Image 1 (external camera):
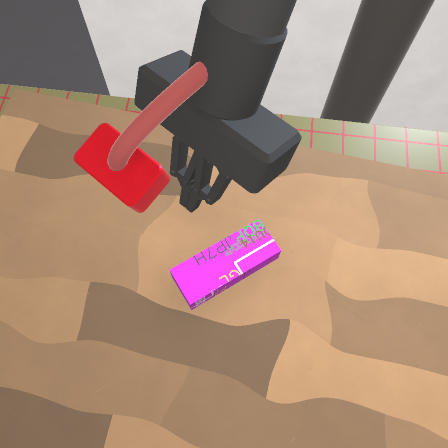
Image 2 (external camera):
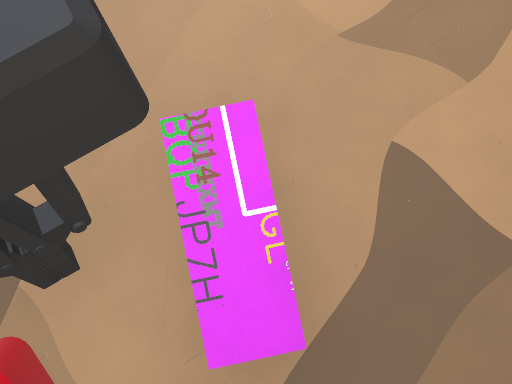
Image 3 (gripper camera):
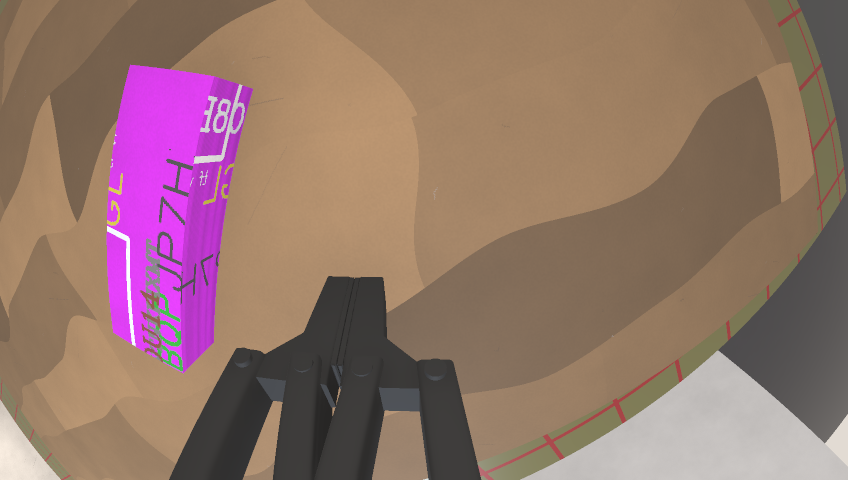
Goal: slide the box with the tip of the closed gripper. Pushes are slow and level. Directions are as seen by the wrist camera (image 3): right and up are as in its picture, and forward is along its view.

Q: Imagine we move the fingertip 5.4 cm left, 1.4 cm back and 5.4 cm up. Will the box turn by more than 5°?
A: Yes.

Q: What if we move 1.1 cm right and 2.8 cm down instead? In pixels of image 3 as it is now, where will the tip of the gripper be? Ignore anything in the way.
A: (395, 383)
